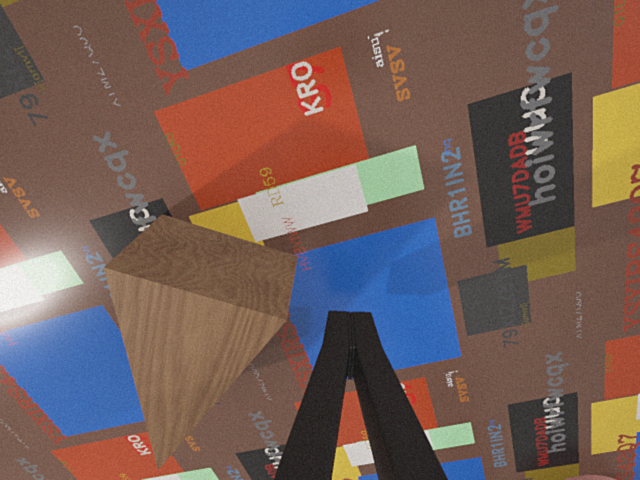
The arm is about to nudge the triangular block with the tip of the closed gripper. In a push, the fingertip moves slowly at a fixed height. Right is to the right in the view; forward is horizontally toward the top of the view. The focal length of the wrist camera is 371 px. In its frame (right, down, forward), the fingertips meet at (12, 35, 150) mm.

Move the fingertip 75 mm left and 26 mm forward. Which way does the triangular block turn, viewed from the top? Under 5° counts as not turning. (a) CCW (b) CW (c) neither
a

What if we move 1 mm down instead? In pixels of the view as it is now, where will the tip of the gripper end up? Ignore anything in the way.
(348, 325)

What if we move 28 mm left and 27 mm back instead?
(283, 374)
